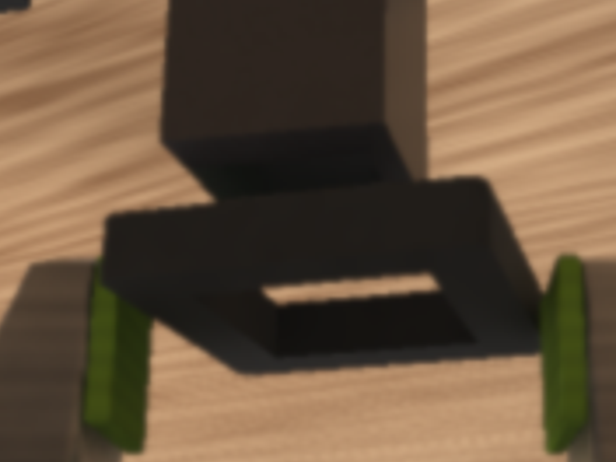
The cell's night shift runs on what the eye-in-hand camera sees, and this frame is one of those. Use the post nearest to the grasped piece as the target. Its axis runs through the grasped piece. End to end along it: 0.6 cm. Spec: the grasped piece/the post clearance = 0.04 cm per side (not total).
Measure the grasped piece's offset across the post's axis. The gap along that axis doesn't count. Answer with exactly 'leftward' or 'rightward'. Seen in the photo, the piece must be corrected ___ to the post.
leftward
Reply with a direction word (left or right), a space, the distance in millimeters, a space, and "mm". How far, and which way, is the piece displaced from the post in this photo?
right 4.3 mm
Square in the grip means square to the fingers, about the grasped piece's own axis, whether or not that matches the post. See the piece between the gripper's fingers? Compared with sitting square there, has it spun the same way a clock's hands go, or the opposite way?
It has spun the opposite way to a clock's hands, by 14°.
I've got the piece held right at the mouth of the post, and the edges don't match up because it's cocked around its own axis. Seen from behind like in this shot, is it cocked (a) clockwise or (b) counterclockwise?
b
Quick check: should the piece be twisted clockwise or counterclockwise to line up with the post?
clockwise
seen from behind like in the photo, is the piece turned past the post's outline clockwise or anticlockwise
anticlockwise
